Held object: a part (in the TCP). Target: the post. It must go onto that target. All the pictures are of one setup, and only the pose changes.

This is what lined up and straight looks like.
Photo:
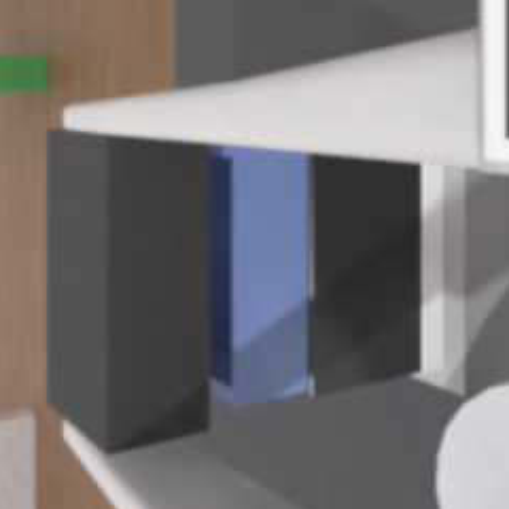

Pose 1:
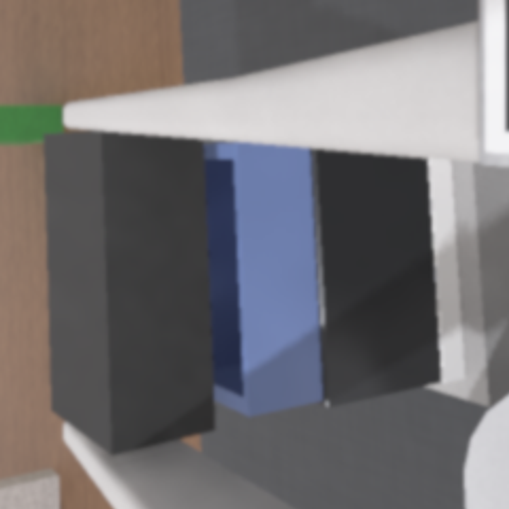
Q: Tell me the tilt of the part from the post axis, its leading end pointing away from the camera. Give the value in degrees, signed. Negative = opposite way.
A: 1
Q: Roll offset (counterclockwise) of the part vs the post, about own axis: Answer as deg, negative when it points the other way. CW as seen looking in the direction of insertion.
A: -1
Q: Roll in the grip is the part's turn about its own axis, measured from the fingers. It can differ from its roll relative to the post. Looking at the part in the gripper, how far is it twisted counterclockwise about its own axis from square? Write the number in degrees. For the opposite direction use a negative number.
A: 4
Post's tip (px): [210, 270]
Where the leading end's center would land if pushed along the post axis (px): [203, 265]

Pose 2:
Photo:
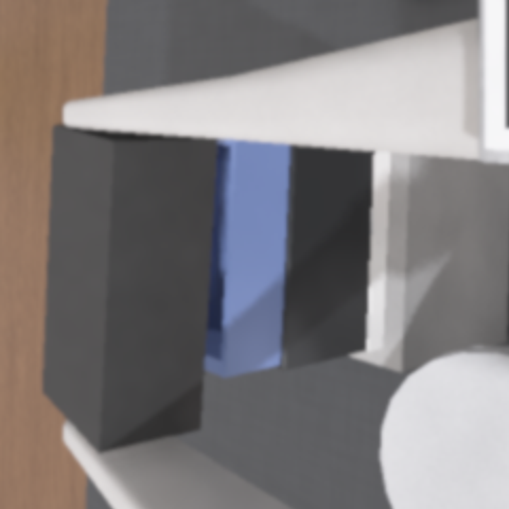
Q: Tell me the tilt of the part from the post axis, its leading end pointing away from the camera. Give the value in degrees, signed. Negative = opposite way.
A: -11
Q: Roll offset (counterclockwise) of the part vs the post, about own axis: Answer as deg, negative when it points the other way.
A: -5
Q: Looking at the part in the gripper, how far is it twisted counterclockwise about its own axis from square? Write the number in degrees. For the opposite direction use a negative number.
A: -5
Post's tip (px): [195, 245]
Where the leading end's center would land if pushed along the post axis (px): [218, 263]

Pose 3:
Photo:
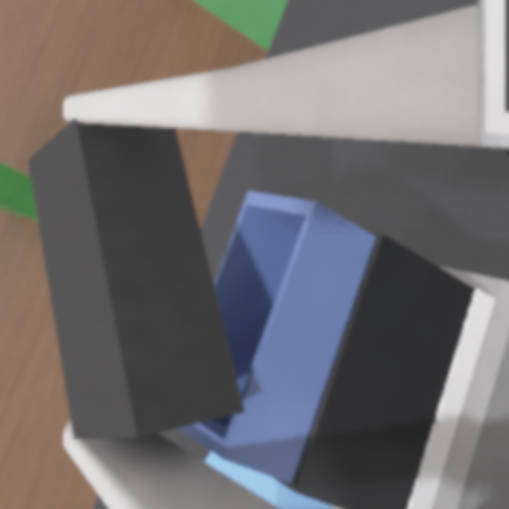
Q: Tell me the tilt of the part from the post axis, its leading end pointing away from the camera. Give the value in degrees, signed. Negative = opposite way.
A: 2
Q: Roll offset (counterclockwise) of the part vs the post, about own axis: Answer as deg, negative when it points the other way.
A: 23
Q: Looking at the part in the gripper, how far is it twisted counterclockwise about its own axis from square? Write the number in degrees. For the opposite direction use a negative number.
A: 23
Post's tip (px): [236, 312]
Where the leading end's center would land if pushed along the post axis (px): [227, 293]

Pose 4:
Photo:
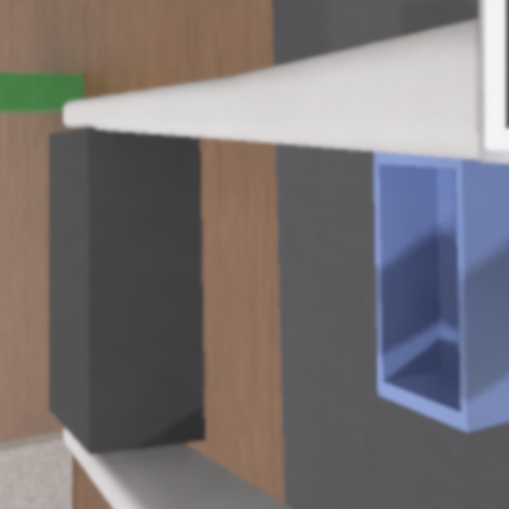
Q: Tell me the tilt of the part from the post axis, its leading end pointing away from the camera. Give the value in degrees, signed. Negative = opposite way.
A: -6
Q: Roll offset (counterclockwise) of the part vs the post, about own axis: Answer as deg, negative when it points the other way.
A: 3
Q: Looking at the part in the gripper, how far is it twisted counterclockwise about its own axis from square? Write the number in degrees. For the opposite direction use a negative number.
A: 5
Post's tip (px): [417, 280]
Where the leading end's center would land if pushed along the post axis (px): [340, 255]

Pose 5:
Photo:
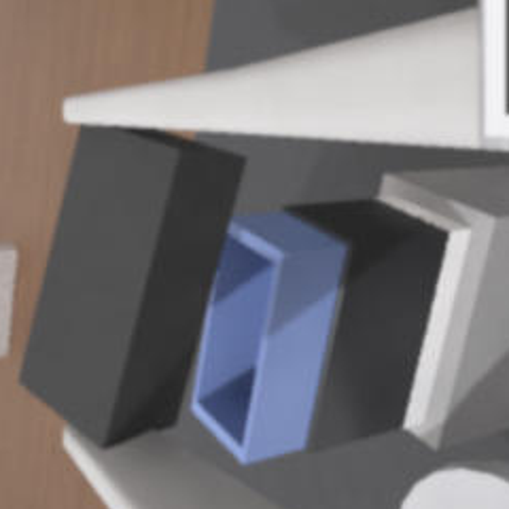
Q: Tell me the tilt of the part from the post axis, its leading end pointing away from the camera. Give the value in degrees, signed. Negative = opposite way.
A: 20
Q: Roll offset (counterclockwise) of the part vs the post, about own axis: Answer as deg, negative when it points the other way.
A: 2
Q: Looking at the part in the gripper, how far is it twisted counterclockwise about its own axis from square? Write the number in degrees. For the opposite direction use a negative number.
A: -13
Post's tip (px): [233, 338]
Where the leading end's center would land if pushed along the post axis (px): [250, 259]
